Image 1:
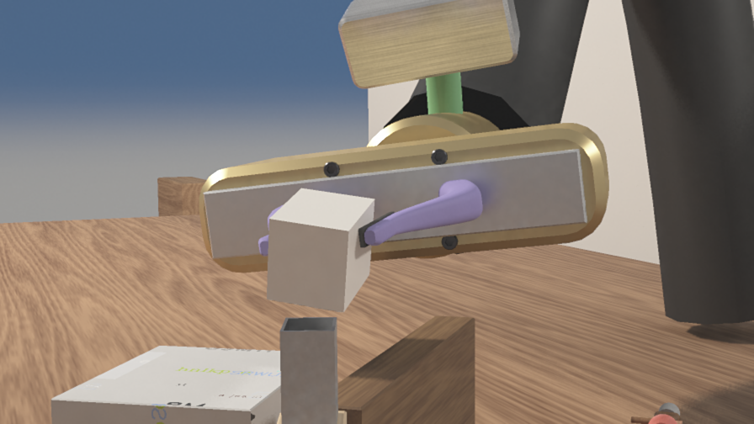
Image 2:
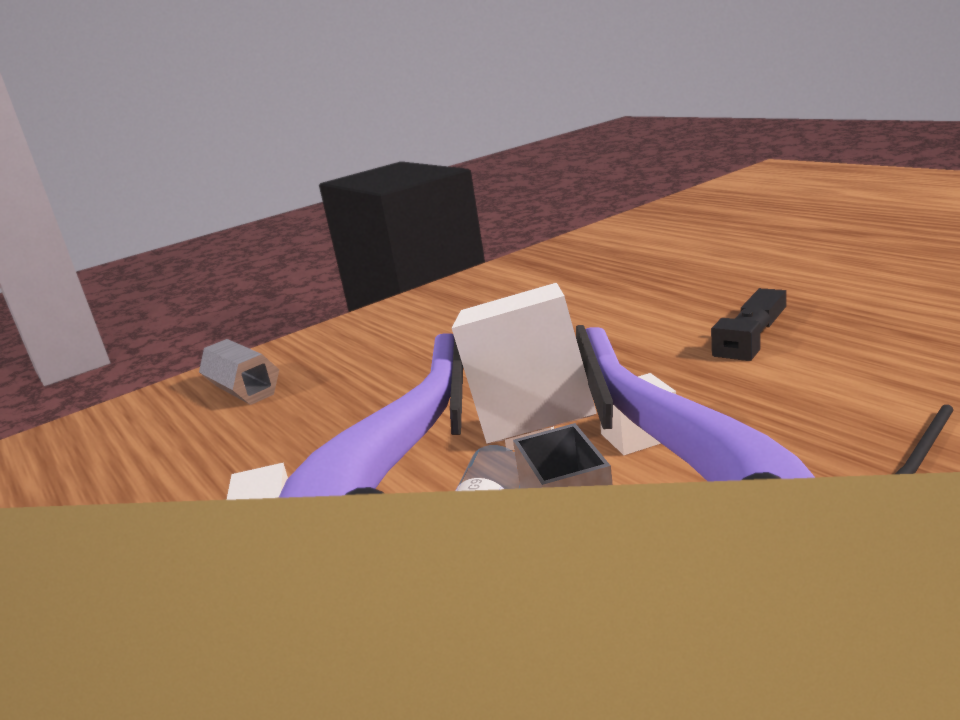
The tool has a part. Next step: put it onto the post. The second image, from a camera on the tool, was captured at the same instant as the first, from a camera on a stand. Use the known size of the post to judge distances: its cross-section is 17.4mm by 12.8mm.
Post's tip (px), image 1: (309, 324)
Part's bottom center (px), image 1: (319, 287)
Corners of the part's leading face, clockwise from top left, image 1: (298, 263), (369, 275), (343, 313), (266, 300)
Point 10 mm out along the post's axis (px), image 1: (308, 283)
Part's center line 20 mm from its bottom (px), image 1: (323, 209)
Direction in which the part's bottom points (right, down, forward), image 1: [-0.07, 0.94, 0.34]
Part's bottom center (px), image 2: (539, 412)
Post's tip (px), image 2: (559, 452)
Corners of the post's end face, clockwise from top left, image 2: (512, 439), (575, 423), (610, 465), (541, 484)
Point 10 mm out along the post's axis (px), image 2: (553, 404)
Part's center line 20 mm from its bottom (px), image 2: (508, 305)
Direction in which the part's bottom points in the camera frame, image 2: [0.28, 0.94, 0.17]
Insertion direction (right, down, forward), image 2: [0.15, 0.90, 0.41]
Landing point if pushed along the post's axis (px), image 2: (545, 455)
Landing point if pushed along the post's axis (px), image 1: (320, 324)
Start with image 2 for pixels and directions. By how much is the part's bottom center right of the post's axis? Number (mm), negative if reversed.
-3
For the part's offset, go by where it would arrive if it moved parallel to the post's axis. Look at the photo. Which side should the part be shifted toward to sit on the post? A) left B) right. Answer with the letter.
B
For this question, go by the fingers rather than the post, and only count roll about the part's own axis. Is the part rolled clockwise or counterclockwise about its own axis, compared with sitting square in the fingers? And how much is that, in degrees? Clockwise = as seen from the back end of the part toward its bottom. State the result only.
Clockwise, 2°
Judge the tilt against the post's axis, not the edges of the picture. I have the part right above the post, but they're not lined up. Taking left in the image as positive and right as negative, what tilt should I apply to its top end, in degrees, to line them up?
-8°
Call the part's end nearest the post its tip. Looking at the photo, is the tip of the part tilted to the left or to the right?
To the right.
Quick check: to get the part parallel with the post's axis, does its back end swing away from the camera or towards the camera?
Towards
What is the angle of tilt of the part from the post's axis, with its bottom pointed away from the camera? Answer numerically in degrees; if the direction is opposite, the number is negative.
-14
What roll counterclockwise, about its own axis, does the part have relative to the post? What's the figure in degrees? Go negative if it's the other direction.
-14
